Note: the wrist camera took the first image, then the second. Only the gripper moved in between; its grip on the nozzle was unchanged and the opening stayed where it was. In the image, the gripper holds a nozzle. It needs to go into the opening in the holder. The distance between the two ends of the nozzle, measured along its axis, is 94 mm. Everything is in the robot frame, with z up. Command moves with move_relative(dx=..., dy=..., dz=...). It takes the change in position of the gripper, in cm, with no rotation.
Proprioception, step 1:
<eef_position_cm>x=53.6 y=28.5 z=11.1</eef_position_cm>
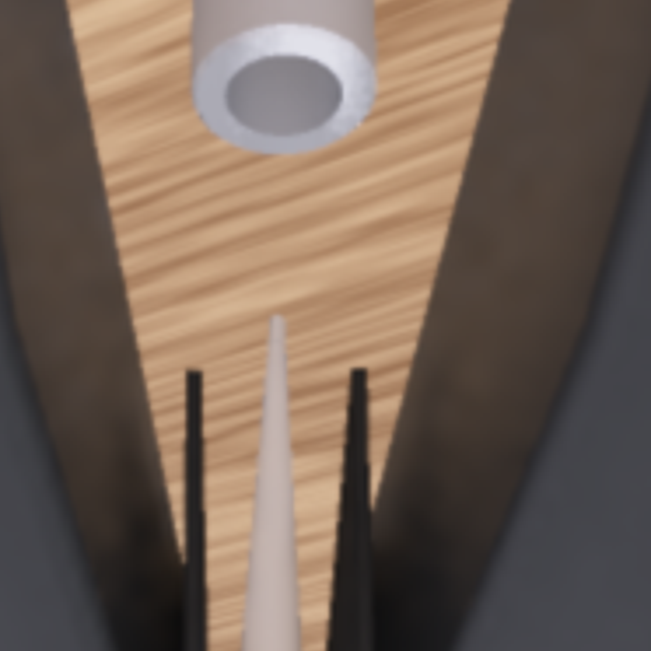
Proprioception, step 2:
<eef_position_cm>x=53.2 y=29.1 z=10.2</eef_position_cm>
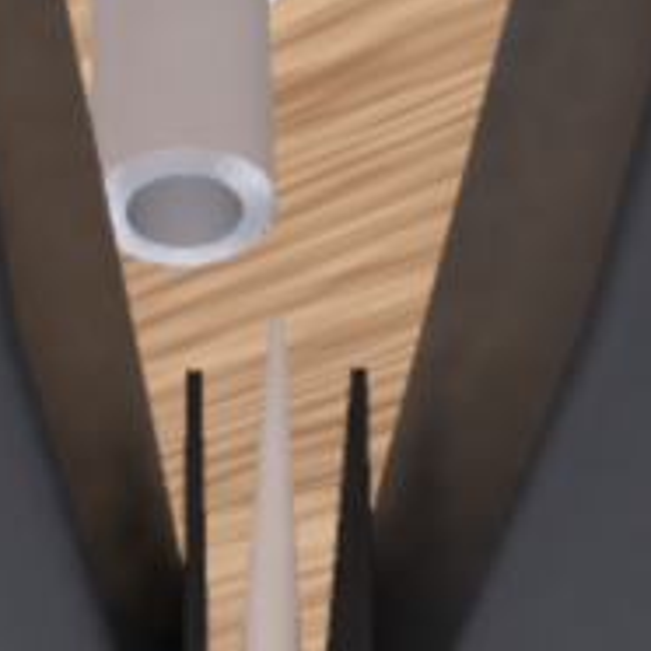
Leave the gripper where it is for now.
move_relative(dx=0.0, dy=0.0, dz=0.0)
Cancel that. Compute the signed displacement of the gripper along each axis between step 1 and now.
x=-0.4 y=0.6 z=-0.9
